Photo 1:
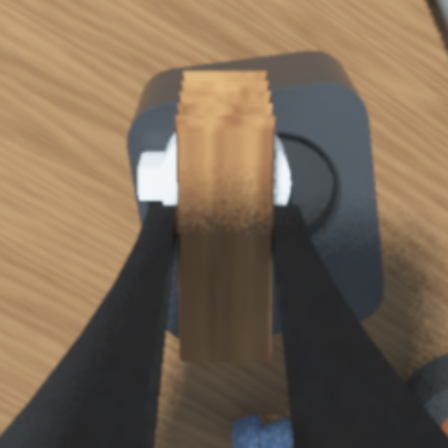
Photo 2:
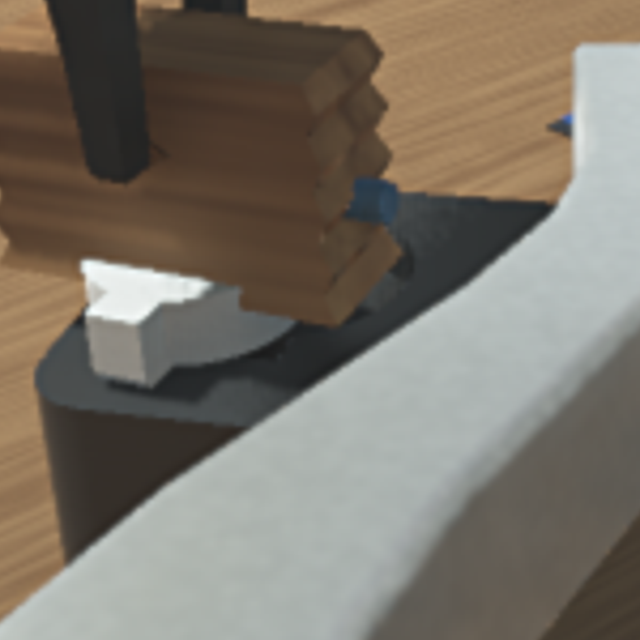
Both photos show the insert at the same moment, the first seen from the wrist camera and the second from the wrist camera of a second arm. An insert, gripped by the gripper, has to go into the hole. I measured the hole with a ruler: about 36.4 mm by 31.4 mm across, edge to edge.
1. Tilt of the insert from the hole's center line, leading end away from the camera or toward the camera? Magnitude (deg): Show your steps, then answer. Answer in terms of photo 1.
If it were straight, the insert would be seen about 24° from end-on
It's seen about 24° from end-on
Its tail end leans 24 - 24 = 0°
So: 0°

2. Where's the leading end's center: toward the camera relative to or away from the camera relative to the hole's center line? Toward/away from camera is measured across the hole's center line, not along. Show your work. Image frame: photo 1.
Photo 1: leading end at [224, 166], hole at [275, 193]
Photo 2: leading end at [204, 304], hole at [299, 271]
Let g be the gap along the axis, d the offset away from photo 1's camera, and s the offset to the right in photo 1
s ≈ -12.1 mm
In photo 1 it looks -8.3 mm out along the axis: 0.45 g + 0.89 d + 0.06 s = -8.3
In photo 2 it looks -2.6 mm out along the axis: 0.87 g - 0.23 d + 0.44 s = -2.6
Solving: g = 0.8 mm, d = -8.9 mm
So: toward

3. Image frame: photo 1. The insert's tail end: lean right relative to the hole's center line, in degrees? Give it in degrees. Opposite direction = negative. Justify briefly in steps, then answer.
Leading end at [224, 166]
30 mm back along its center line: [225, 225]
If it were straight, that would be at [225, 225]
The difference has a component of 0.0 px right
At about 4.78 px/mm, that's 0.0 / 4.78 = 0.0 mm
Its tail end leans asin(0.0 / 30) = 0° that way
So: 0

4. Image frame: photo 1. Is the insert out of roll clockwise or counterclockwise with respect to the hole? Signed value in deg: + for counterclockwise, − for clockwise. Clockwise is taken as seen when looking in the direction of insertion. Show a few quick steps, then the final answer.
Across its leading end, its midline runs from [156, 166] to [292, 166]
Matched to the hole, that would run from [157, 174] to [292, 157]
So it's rolled about 8° clockwise
So: -8
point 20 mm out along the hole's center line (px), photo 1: [281, 233]
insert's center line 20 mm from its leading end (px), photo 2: [188, 175]
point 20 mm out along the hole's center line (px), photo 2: [285, 145]
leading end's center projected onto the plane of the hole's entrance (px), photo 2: [205, 310]
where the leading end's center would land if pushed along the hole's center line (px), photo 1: [224, 164]
